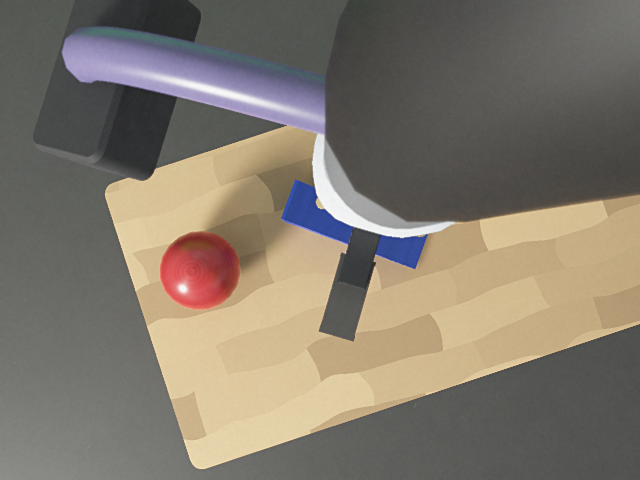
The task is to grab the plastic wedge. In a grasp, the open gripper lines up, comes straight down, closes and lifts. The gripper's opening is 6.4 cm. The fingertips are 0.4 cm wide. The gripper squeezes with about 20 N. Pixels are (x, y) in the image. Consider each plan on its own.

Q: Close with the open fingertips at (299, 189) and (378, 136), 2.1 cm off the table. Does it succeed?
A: No.

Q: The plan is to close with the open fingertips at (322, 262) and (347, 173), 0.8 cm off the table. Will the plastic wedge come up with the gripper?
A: Yes.

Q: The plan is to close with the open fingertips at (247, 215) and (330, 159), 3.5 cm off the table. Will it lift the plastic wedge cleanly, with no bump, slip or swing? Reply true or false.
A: false

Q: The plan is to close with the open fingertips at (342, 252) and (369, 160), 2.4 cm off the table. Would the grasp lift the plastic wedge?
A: Yes

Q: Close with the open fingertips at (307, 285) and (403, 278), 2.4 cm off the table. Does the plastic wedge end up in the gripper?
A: No.

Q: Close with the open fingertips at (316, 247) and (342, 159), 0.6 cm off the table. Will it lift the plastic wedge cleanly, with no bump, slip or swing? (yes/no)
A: yes

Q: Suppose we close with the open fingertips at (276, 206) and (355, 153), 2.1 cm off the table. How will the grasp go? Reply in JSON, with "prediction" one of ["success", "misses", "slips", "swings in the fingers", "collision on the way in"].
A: {"prediction": "slips"}

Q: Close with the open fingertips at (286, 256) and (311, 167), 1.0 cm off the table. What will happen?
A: It's held firmly, and lifts cleanly.

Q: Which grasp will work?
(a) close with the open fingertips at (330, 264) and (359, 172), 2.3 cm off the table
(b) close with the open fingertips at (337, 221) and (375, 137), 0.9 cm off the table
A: (a)

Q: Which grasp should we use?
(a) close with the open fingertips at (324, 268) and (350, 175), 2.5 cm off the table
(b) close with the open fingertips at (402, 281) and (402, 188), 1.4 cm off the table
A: (a)
